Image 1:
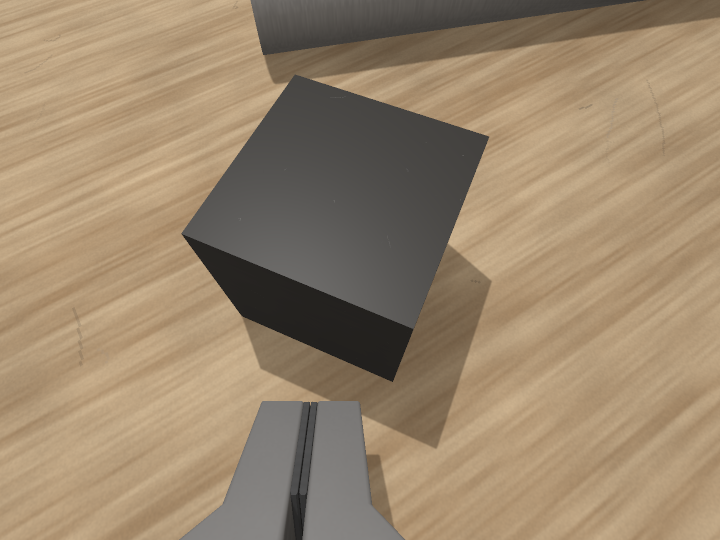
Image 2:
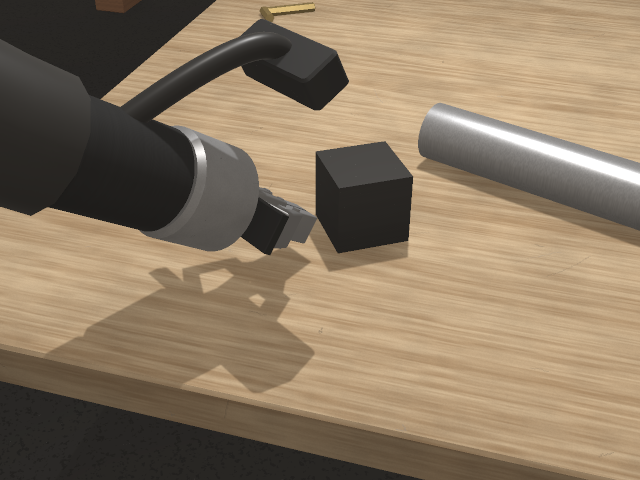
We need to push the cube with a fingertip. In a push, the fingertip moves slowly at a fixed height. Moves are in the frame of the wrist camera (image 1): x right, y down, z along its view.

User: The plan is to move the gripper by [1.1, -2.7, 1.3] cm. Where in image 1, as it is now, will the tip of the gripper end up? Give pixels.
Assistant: [361, 304]

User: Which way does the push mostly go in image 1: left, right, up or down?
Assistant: up

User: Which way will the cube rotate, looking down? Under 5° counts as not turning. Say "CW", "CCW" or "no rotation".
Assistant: CCW
